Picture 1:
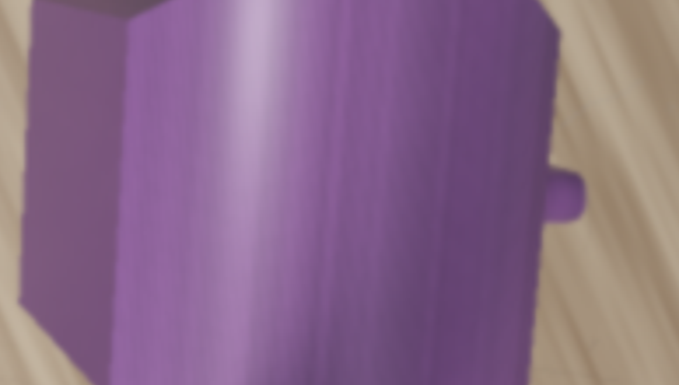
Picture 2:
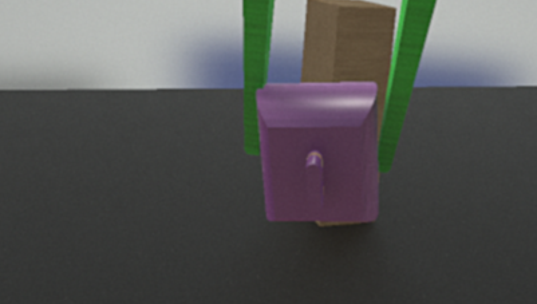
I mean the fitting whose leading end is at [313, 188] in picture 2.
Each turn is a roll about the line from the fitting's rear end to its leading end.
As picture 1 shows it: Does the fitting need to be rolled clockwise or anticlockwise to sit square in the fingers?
anticlockwise
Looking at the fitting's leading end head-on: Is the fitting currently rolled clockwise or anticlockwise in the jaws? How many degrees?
anticlockwise, 9°
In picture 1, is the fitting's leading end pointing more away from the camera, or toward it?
away
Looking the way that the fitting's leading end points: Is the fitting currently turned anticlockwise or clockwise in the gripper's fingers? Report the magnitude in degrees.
clockwise, 9°
